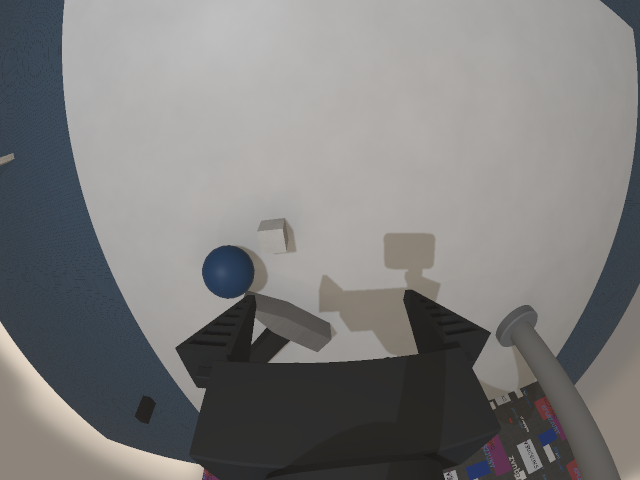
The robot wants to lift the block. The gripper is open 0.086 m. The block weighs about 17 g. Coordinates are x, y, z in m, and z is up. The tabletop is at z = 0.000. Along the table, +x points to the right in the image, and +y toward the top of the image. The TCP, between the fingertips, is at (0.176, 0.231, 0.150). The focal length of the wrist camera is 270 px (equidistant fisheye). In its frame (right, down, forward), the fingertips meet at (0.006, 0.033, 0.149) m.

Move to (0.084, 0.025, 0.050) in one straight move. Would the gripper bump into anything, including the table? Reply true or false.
false

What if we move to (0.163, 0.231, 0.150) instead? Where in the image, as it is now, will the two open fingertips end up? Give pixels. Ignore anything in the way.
(233, 299) and (382, 296)

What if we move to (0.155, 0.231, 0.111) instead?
(235, 264) and (358, 261)

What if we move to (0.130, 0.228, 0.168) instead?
(172, 321) and (326, 324)
